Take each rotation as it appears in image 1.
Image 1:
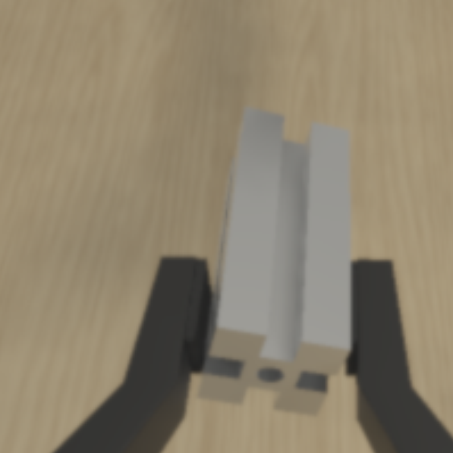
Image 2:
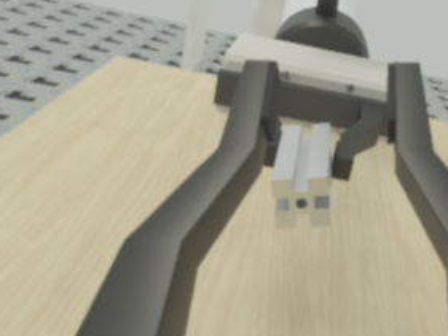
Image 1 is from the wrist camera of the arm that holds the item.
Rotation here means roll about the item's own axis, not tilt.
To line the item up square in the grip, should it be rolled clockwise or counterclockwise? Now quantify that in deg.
counterclockwise, 15.0 degrees
